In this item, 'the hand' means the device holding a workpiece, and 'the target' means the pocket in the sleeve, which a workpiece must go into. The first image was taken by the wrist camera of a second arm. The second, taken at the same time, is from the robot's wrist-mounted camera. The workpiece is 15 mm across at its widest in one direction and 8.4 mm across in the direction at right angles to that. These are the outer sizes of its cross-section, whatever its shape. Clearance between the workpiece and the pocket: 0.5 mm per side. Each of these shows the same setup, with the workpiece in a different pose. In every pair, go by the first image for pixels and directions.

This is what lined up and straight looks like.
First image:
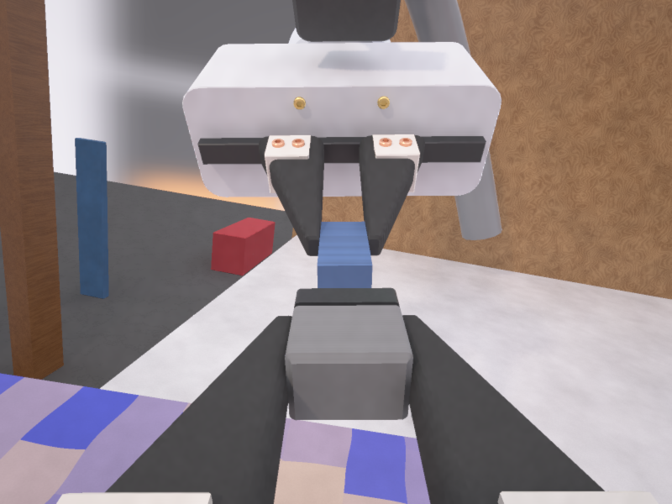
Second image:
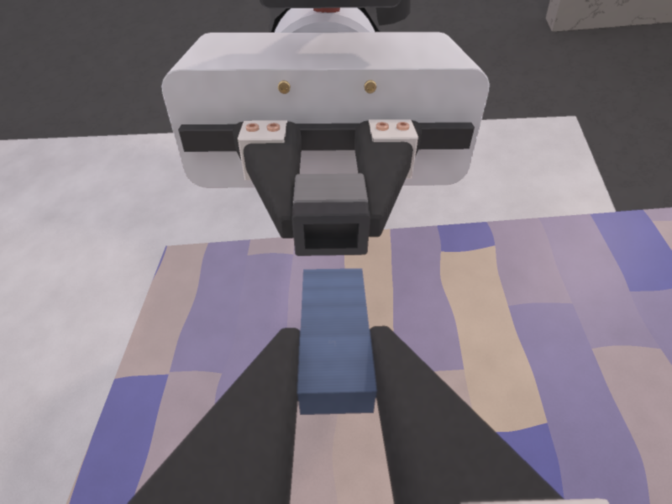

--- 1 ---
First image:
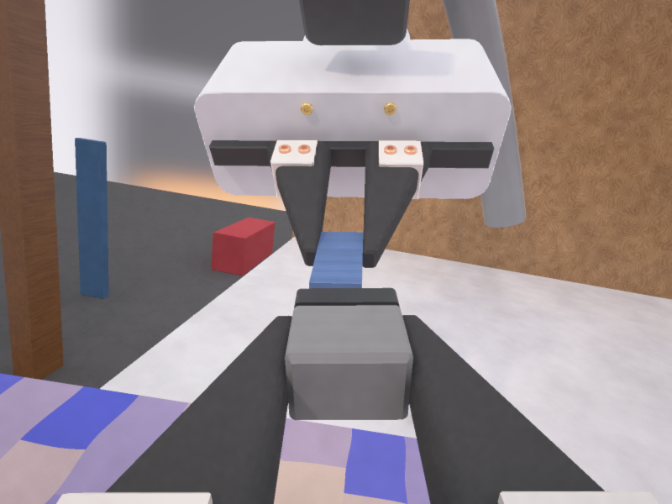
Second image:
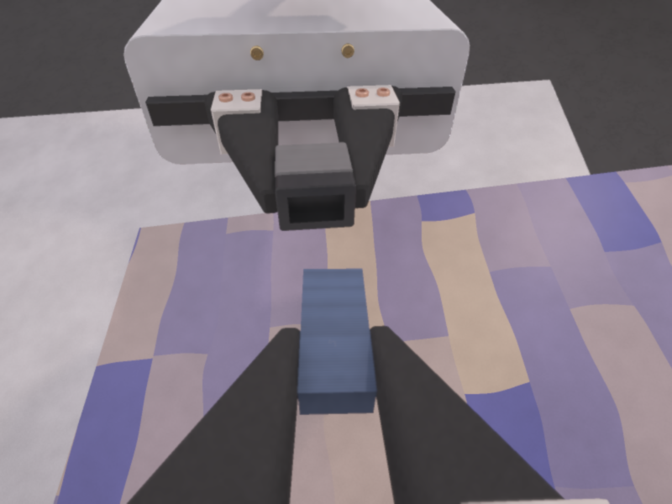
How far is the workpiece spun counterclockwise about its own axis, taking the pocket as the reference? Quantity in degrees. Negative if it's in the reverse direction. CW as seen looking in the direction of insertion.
-1
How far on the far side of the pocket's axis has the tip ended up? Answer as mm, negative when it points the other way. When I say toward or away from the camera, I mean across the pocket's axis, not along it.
6.9
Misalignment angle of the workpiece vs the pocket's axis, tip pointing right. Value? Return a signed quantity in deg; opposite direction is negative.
-4
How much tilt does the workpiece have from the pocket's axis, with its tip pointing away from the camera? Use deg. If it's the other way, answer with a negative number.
4
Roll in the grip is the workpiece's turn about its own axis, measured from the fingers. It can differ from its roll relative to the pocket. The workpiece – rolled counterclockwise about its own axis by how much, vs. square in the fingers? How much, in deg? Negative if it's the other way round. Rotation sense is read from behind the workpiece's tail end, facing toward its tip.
-1
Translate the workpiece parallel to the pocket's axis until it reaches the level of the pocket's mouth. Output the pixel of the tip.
(335, 341)
